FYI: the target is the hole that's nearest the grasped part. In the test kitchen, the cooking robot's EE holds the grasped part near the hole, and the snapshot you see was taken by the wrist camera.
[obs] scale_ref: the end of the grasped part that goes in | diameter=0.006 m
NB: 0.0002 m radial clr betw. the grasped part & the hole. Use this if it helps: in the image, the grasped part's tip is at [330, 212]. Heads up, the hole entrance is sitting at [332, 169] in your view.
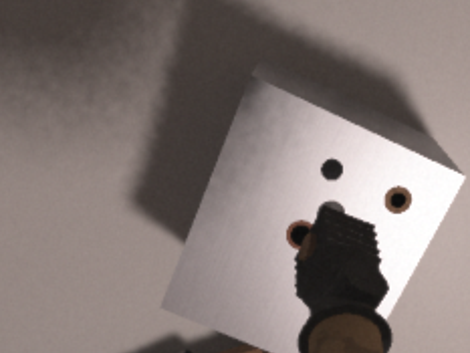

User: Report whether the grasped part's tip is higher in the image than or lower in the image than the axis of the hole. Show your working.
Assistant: Tip at [330, 212], hole at [332, 169]
Gap along the axis ≈ 55.4 mm
Pushed straight in, it lands at [325, 157]
Its miss has a component of 12.5 px toward the top of the picture
Scale that way ≈ 3.59 px/mm
Offset = 12.5 / 3.59 = 3.5 mm
Final answer: Higher

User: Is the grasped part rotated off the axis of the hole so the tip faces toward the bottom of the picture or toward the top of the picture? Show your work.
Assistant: Tip at [330, 212]
30 mm back along its center line: [340, 300]
If it were straight, that would be at [335, 259]
The difference has a component of 42.8 px toward the bottom of the picture
At about 5.24 px/mm, that's 42.8 / 5.24 = 8.2 mm
Its tail end leans asin(8.2 / 30) = 16° that way, so its tip points toward the top of the picture
Final answer: Up

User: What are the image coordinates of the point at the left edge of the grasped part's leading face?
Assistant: [316, 212]

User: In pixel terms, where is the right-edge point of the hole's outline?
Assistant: [343, 169]

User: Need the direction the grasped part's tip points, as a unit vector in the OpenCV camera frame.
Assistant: [-0.02, -0.68, 0.73]

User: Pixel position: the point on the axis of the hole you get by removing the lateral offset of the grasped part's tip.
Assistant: [339, 228]
